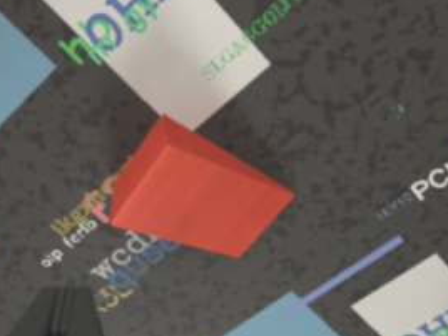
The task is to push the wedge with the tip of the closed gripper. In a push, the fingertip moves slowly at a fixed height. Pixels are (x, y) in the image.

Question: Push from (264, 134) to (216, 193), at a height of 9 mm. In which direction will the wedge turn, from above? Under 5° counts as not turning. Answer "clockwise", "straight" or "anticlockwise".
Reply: clockwise
